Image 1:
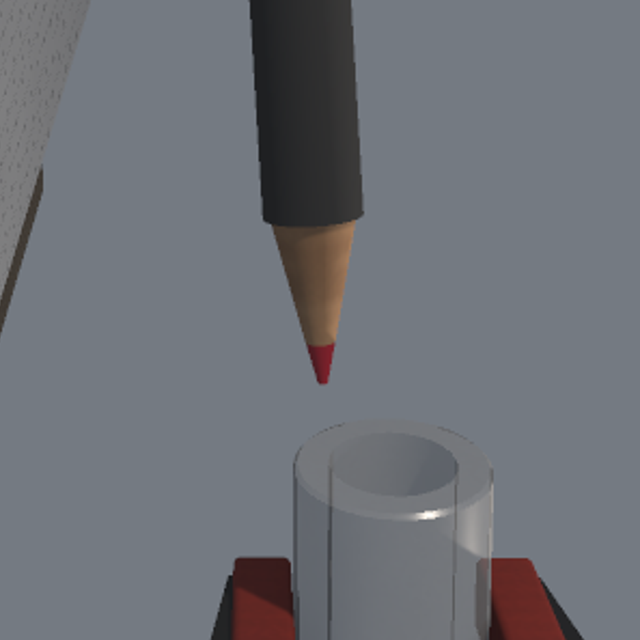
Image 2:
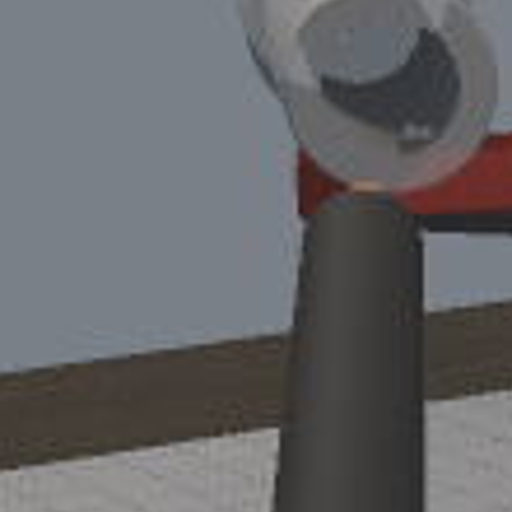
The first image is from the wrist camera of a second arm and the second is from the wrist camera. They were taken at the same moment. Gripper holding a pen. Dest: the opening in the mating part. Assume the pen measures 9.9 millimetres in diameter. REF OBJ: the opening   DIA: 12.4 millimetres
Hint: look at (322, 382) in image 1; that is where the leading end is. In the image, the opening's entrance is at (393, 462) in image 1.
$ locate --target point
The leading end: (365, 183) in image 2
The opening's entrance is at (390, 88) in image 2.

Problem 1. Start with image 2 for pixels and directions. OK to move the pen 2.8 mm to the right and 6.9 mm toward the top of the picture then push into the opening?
Not yet. Swing the pen's back end 6.4 deg to the right and 4.1 deg toward the top of the picture, pivoting on its leading end. Then make that move, and slide it straight in.
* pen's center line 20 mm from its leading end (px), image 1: (310, 181)
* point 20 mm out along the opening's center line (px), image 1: (396, 265)
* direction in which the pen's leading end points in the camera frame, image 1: [0.06, 1.00, 0.03]
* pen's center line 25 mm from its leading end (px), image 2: (360, 284)
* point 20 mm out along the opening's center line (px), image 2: (416, 140)
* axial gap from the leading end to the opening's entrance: 6.6 mm
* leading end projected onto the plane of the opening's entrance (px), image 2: (358, 165)
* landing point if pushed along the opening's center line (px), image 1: (322, 446)
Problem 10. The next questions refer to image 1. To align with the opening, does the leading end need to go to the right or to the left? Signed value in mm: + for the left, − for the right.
-6.9
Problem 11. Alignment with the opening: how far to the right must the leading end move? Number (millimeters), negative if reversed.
6.9
